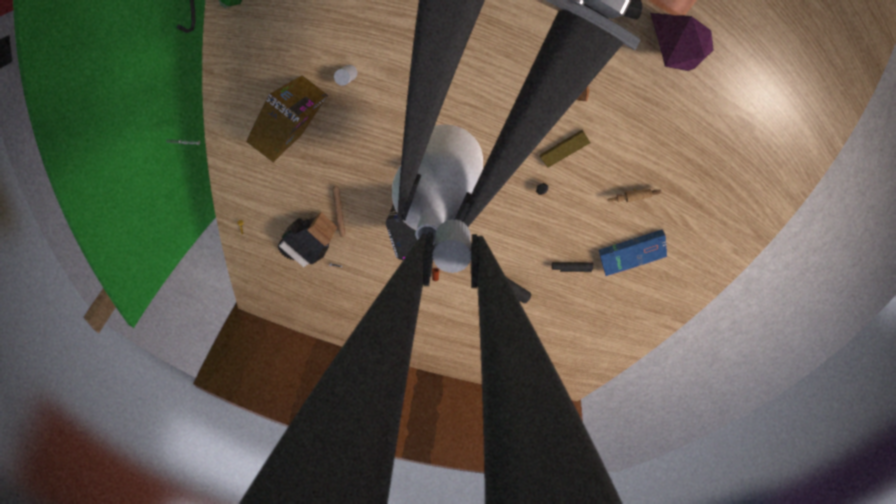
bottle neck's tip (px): (427, 235)
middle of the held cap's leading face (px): (453, 235)
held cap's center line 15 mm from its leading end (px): (452, 251)
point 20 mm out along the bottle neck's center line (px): (421, 261)
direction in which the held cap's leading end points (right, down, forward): [0.04, -0.50, 0.86]
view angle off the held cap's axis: 27.4°
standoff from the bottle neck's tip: 1 mm
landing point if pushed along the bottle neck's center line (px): (453, 233)
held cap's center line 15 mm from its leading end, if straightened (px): (450, 254)
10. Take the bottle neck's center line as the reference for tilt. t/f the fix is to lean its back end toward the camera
false
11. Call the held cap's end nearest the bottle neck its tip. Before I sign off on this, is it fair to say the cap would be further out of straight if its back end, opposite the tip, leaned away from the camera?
No
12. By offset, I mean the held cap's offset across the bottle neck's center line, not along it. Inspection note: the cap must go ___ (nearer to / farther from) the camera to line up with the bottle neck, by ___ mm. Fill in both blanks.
Farther from, 3 mm
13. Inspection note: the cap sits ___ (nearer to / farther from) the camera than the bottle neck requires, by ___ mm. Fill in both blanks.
Nearer to, 3 mm
